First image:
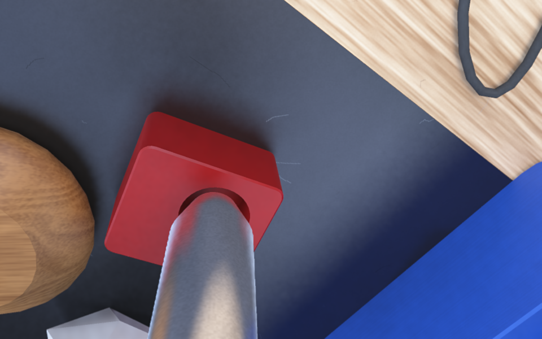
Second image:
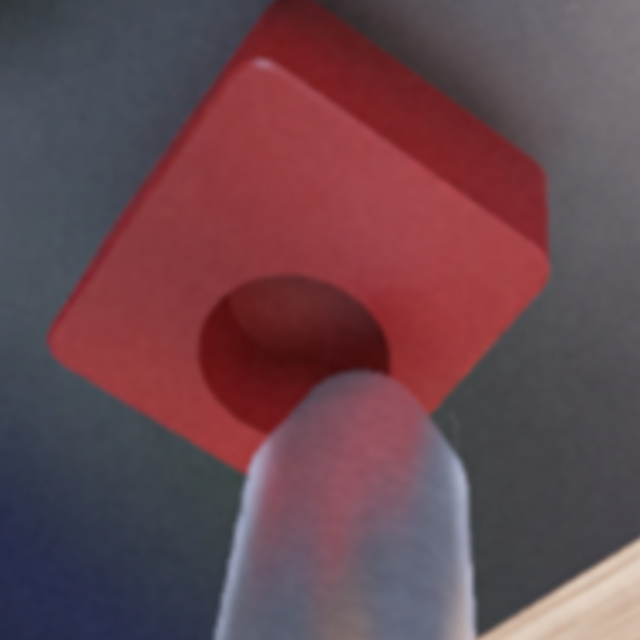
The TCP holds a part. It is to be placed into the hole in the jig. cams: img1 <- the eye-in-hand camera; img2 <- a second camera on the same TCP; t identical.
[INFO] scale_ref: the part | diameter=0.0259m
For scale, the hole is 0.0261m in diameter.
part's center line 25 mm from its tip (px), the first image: (209, 258)
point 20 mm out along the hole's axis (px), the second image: (269, 446)
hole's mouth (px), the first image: (214, 217)
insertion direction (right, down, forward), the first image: [-0.11, -0.51, 0.85]

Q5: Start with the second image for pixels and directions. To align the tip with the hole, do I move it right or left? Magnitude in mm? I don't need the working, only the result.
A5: 10.6 mm left

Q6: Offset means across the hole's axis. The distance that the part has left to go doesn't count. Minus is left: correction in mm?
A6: -10.6 mm
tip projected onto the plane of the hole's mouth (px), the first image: (213, 193)
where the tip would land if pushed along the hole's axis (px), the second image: (371, 376)
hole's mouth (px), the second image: (294, 360)
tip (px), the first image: (213, 213)
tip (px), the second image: (361, 427)
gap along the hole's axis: 12.2 mm
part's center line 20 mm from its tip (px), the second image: (355, 521)

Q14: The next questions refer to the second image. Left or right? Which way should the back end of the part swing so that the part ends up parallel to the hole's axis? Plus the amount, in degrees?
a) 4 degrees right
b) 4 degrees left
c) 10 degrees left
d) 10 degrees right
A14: b
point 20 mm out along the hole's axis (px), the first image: (215, 253)

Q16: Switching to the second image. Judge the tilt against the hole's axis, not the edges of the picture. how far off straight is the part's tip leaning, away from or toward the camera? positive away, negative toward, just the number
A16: +3°

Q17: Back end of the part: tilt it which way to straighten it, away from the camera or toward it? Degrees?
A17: Away from the camera, 3°

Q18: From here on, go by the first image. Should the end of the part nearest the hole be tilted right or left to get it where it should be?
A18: left

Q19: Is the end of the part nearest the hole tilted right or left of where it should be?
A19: right

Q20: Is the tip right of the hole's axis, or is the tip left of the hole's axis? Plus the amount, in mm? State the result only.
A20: 0.2 mm left

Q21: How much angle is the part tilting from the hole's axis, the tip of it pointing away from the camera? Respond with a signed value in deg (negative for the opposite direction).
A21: 4

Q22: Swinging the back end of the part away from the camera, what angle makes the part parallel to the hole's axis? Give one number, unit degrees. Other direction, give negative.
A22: 4
